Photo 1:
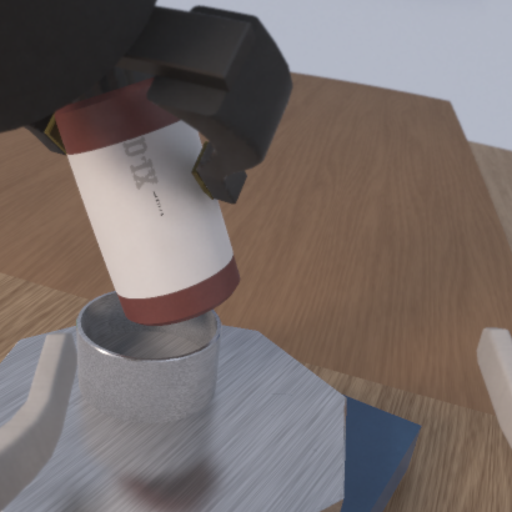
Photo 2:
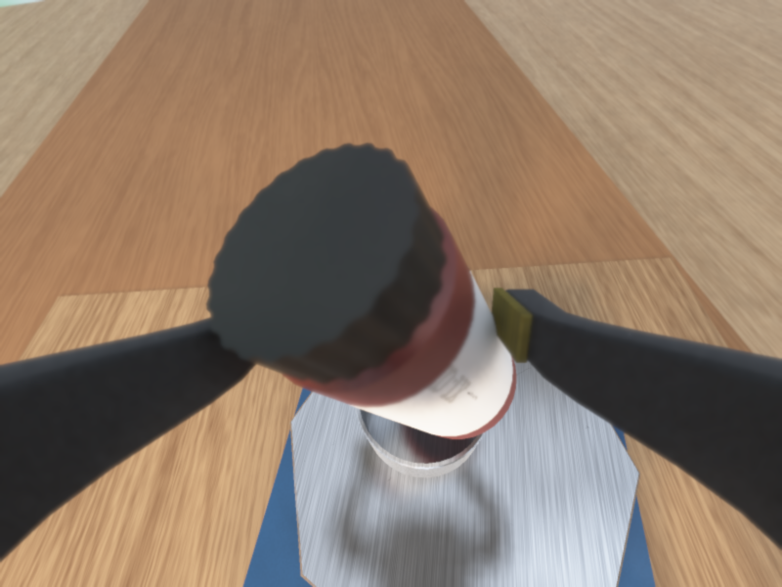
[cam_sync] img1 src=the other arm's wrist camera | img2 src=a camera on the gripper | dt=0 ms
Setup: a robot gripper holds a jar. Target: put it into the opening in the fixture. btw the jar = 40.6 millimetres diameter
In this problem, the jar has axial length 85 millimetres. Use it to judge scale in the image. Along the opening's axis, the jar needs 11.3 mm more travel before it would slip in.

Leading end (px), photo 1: (183,298)
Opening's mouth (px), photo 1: (149,320)
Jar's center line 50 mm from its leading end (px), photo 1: (137,157)
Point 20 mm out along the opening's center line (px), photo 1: (151,268)
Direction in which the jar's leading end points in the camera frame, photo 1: [0.25, 0.87, 0.43]
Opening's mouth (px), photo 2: (422,392)
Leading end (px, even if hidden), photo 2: (456,376)
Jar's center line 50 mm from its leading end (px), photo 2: (396,323)
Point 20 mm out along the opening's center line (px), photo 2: (421,373)
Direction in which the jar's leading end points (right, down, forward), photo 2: [0.43, 0.44, 0.79]
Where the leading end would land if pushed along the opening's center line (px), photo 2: (453,387)
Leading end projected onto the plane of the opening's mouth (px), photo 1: (181,327)
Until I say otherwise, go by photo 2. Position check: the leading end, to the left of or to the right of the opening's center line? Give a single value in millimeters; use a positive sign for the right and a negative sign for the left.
11
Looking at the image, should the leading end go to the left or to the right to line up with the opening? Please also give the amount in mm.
Left, 11 mm
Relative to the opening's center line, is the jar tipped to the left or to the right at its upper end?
Left
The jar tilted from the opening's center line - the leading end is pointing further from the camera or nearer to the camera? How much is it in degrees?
Further, 9°
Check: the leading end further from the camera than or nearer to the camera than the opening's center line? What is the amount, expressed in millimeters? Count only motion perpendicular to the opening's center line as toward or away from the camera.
Further, 4 mm
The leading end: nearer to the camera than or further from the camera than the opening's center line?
Further
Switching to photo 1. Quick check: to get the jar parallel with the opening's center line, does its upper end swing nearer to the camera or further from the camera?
Nearer
